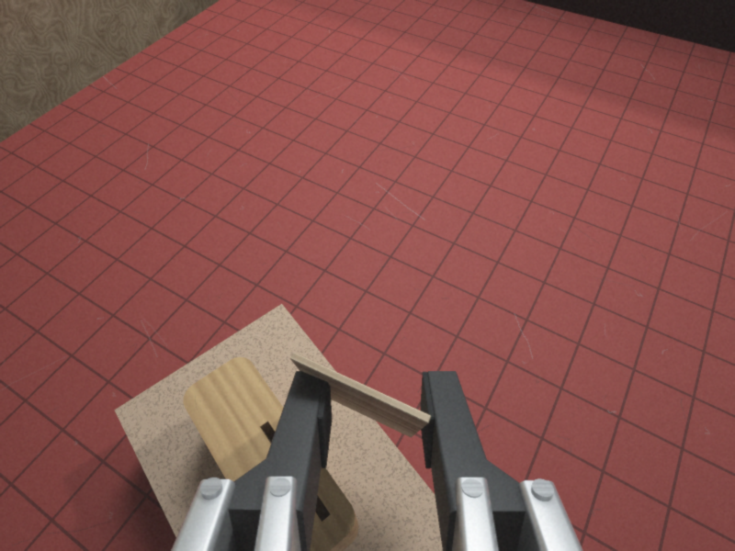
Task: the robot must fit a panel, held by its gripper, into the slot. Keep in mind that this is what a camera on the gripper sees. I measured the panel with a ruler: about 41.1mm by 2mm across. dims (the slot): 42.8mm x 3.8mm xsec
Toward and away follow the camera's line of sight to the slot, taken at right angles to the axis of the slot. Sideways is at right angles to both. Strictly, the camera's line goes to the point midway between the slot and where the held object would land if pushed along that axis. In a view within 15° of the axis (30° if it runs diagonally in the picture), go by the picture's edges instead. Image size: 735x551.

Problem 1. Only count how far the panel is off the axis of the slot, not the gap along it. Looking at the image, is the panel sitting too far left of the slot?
No

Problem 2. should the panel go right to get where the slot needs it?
no

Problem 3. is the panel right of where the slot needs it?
yes

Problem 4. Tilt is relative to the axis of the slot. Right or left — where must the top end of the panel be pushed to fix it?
It must be pushed to the right.

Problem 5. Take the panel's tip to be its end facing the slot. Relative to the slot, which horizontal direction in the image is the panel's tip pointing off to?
Right

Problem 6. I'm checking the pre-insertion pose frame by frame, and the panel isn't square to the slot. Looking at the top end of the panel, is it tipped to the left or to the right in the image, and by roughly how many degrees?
To the left, about 4.0°

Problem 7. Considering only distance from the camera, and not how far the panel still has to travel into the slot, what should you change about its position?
Move it closer to the camera

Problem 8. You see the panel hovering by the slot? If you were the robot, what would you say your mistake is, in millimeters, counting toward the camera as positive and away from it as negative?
-9 mm

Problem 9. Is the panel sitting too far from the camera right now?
Yes

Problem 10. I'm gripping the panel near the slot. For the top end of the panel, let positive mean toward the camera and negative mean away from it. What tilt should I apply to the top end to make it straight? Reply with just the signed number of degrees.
-10.7

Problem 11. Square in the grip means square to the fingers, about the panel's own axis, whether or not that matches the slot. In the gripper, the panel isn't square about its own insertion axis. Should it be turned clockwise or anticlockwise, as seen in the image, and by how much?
anticlockwise, 24.5°

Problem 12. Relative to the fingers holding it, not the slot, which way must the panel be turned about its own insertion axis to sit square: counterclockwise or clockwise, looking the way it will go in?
Counterclockwise

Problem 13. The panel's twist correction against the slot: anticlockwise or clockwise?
The twist correction is clockwise.

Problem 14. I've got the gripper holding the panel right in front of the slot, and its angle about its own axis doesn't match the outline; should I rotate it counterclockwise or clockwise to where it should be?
Rotate it 26.8° clockwise.
